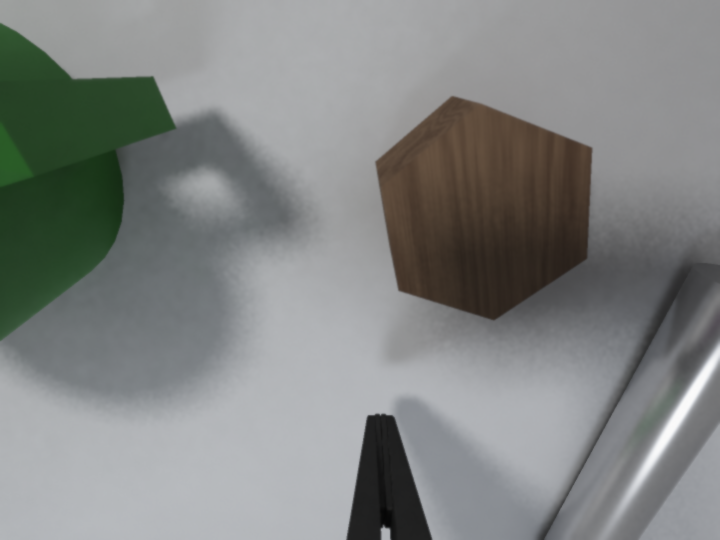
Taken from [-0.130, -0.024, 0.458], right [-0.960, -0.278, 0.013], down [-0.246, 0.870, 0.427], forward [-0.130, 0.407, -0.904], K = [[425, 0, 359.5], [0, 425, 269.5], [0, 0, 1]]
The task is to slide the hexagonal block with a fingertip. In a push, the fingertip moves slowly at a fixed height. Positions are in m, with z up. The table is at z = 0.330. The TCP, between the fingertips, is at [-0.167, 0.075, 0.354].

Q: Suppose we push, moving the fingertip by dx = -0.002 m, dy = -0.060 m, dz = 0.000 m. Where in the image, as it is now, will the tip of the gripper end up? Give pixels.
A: [451, 265]

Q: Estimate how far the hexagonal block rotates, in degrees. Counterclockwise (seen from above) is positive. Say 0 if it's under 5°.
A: 0
